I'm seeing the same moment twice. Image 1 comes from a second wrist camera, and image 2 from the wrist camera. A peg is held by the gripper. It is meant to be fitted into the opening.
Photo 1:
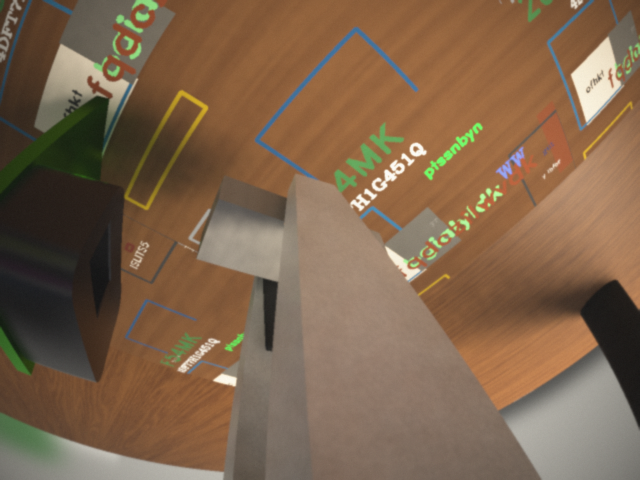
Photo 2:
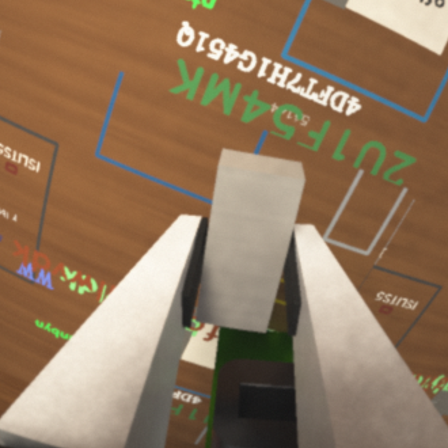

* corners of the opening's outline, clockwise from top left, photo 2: (240, 383), (311, 388), (314, 421), (238, 416)
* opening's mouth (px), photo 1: (101, 272)
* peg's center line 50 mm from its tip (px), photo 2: (261, 165)
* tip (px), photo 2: (231, 315)
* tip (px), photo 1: (209, 217)
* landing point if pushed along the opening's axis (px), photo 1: (119, 192)

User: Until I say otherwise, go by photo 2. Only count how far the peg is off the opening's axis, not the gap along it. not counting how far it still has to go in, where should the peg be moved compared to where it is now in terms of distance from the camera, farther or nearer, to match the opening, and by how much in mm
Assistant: nearer, 11.0 mm
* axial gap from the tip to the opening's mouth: 25.5 mm
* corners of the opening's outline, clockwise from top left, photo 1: (110, 222), (110, 280), (97, 317), (90, 261)
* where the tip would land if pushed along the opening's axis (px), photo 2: (225, 368)
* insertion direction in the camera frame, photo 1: [-0.89, -0.25, -0.39]
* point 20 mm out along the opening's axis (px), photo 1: (171, 290)
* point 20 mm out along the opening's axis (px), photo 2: (286, 363)
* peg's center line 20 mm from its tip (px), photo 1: (278, 239)

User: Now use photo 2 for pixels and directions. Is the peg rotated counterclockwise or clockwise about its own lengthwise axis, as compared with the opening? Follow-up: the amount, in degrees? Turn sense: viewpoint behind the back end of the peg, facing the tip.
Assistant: 0°

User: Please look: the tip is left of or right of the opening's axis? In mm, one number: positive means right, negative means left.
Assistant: -18.4

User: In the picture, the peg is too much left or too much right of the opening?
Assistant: Too much left

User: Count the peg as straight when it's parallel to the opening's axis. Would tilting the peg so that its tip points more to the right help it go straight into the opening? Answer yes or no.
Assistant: yes

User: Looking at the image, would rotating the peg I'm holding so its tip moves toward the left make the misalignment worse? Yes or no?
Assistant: Yes
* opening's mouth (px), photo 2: (276, 402)

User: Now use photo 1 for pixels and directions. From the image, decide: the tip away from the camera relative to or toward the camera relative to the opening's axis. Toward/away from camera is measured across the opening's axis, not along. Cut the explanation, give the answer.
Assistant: toward

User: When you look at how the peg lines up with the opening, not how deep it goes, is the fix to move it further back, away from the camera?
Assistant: Yes
